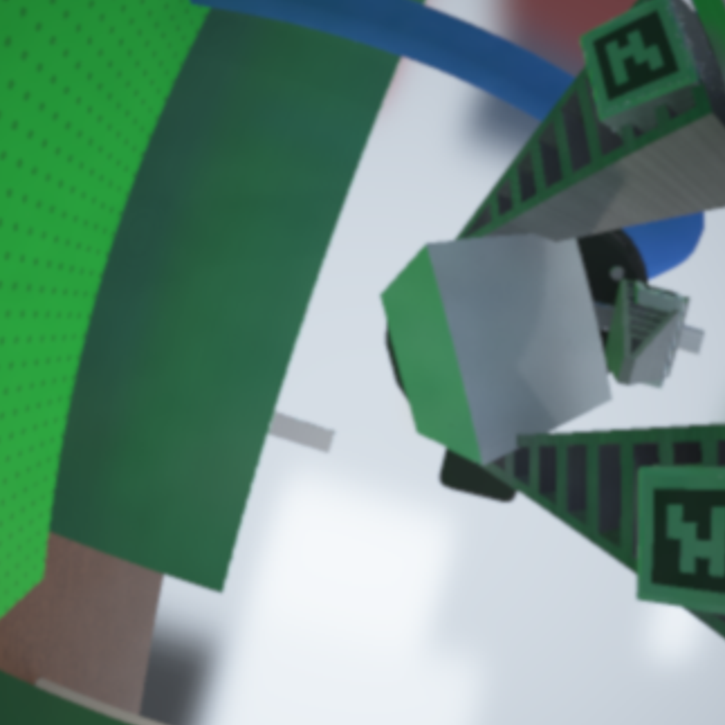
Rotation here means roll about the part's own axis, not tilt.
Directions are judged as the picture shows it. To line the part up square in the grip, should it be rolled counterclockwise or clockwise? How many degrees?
clockwise, 17.5 degrees
